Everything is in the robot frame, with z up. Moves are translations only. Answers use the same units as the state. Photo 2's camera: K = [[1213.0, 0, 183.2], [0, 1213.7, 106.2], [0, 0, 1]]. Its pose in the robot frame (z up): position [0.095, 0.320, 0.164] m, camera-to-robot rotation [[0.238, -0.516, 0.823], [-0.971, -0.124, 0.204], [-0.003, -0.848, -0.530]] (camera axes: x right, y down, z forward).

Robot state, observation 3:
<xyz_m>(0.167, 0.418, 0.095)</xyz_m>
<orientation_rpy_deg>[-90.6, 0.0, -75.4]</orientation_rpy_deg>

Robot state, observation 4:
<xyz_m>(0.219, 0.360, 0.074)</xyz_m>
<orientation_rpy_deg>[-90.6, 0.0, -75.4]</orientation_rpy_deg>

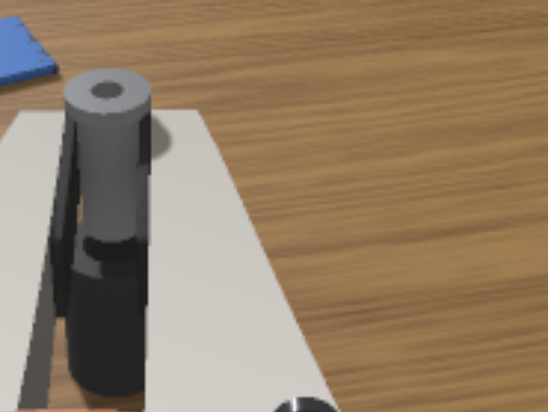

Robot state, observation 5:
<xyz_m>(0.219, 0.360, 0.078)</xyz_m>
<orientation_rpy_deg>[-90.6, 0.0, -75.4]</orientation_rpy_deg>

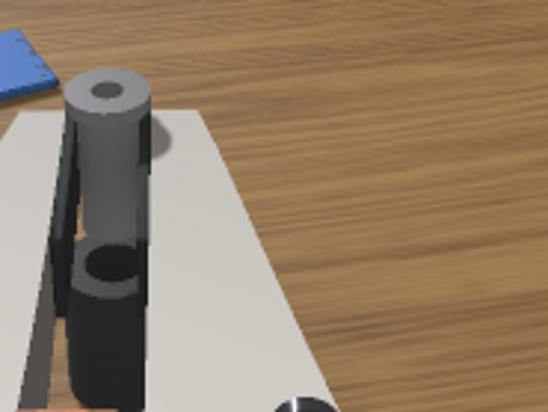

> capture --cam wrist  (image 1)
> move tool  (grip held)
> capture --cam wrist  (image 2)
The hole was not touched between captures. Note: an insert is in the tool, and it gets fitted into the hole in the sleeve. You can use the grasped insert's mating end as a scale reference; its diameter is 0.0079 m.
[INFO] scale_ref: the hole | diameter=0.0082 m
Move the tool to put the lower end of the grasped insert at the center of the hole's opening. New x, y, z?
(0.219, 0.360, 0.071)
